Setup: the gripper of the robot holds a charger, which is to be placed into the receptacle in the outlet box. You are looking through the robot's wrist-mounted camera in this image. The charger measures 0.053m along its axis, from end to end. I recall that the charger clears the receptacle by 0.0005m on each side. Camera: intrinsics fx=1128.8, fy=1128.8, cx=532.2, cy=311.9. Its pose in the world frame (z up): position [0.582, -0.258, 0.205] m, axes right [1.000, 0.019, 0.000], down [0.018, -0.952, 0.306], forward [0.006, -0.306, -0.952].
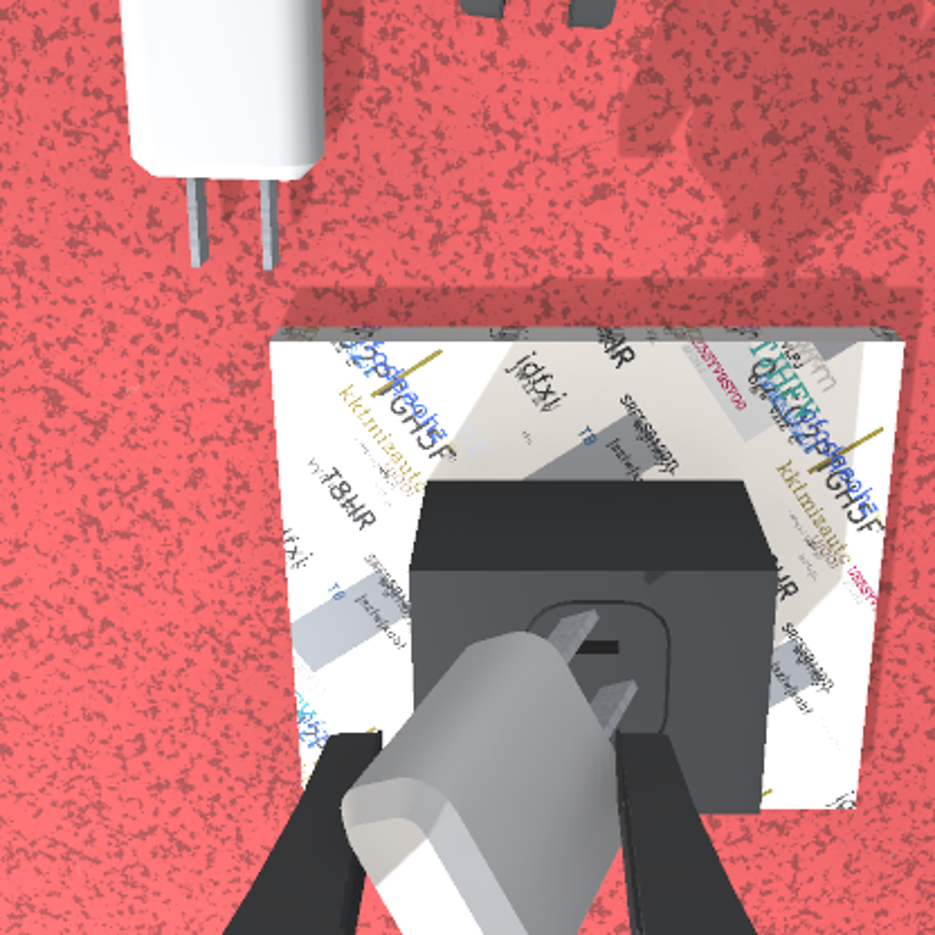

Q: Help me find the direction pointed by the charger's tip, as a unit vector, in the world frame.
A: [0.42, 0.05, -0.90]
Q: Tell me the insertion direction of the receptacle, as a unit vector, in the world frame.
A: [0.00, 0.00, -1.00]
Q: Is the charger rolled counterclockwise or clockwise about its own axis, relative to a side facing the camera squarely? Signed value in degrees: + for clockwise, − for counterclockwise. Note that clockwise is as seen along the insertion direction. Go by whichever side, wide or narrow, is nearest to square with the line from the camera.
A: 33.3
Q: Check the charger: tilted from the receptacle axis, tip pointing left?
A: No
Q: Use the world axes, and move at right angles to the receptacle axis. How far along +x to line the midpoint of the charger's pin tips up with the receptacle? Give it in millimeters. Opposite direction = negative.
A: 1
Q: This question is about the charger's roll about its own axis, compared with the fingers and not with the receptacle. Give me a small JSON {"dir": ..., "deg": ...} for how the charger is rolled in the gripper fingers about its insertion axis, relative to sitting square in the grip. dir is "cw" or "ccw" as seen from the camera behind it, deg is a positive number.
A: {"dir": "ccw", "deg": 31.7}
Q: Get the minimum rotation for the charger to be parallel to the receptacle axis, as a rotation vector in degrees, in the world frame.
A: [-3, 25, 0]
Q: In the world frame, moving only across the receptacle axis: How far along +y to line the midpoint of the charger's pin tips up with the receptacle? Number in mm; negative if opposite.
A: -14
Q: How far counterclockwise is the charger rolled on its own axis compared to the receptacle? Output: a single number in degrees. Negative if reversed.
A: 31.0
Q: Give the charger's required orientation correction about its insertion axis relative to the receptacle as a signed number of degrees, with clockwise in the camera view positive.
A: 31.0°
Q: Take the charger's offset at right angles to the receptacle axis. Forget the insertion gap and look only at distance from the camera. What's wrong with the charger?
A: Too close to the camera.
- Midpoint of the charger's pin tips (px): [600, 651]
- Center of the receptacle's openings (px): [597, 679]
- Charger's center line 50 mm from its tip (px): [442, 896]
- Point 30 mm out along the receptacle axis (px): [608, 807]
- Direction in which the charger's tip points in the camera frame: [0.42, -0.32, 0.85]
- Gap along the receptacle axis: 13 mm
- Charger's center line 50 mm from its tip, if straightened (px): [626, 914]
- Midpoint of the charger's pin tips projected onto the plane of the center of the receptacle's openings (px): [596, 606]
